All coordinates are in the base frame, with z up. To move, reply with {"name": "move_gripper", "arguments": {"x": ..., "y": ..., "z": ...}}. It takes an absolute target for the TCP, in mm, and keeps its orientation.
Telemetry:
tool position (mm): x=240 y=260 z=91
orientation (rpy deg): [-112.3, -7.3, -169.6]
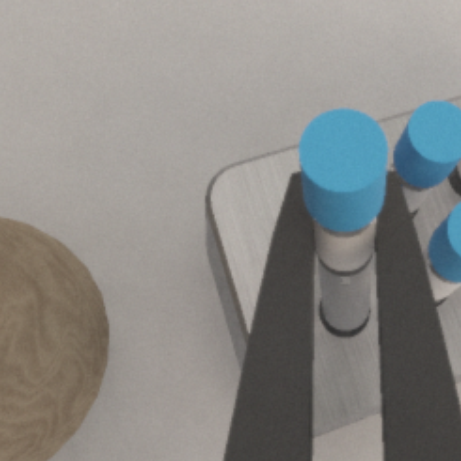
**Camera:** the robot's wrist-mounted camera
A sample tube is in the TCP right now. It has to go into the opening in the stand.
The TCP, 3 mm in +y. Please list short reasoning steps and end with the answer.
Now at x=240 y=260 z=91
Move by x=0 y=3 z=0
x: 240 + 0 = 240
y: 260 + 3 = 263
z: 91 + 0 = 91
Answer: {"name": "move_gripper", "arguments": {"x": 240, "y": 263, "z": 91}}
